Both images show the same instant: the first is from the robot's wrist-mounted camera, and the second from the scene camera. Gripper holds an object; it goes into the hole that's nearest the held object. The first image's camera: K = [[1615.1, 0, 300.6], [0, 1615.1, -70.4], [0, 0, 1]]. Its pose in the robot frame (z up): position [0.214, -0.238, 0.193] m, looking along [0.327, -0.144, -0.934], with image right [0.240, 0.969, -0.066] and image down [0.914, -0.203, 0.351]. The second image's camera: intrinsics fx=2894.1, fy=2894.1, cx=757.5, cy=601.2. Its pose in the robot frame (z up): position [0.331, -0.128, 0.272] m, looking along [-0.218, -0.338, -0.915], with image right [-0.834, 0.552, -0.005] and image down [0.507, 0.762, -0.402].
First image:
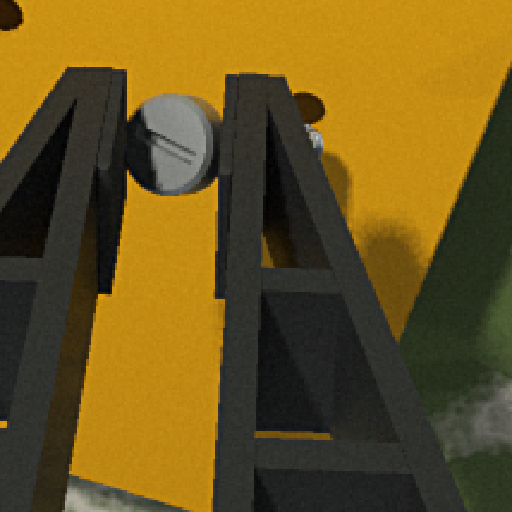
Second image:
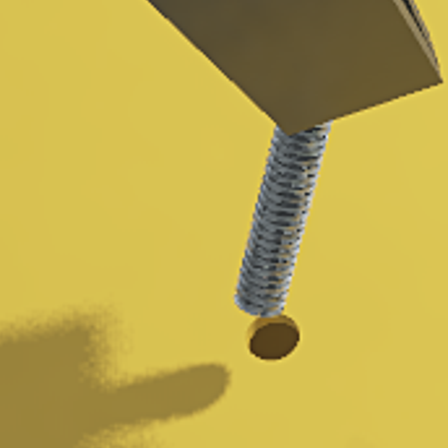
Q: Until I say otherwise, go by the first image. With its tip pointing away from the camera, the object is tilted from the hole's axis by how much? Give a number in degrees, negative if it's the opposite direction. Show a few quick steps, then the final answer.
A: Tip at [304, 145]
30 mm back along its center line: [187, 144]
If it were straight, that would be at [284, 295]
The difference has a component of 109.2 px toward the camera
At about 9.1 px/mm, that's 109.2 / 9.1 = 12.0 mm
Its tail end leans asin(12.0 / 30) = 24° that way, so its tip points away from the camera
So: +24
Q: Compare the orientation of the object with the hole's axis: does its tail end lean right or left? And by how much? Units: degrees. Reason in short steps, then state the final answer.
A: Tip at [304, 145]
30 mm back along its center line: [187, 144]
If it were straight, that would be at [284, 295]
The difference has a component of 116.1 px left
At about 10.47 px/mm, that's 116.1 / 10.47 = 11.1 mm
Its tail end leans asin(11.1 / 30) = 22° that way, so its tip points right
So: left, 22°
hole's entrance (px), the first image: [303, 112]
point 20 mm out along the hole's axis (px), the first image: [291, 199]
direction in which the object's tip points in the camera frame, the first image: [0.37, 0.13, 0.92]
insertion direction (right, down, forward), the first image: [0.07, -0.35, 0.93]
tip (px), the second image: [258, 304]
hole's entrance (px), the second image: [272, 336]
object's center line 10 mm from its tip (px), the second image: [280, 217]
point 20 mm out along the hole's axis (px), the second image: [237, 230]
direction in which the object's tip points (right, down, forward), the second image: [-0.31, 0.75, 0.59]
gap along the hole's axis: 7.5 mm
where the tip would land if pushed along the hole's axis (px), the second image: [270, 342]
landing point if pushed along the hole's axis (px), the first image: [308, 115]
